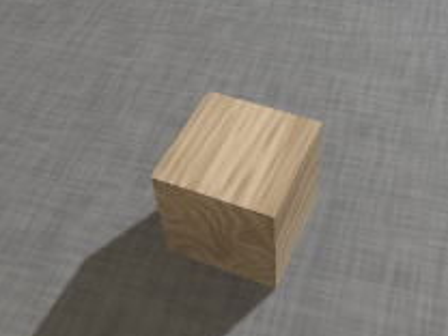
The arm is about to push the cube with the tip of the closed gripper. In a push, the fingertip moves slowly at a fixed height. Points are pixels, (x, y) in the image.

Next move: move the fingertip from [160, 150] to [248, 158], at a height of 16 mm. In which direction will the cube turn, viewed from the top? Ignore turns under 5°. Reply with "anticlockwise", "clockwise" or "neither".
clockwise

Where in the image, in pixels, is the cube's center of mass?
[242, 188]
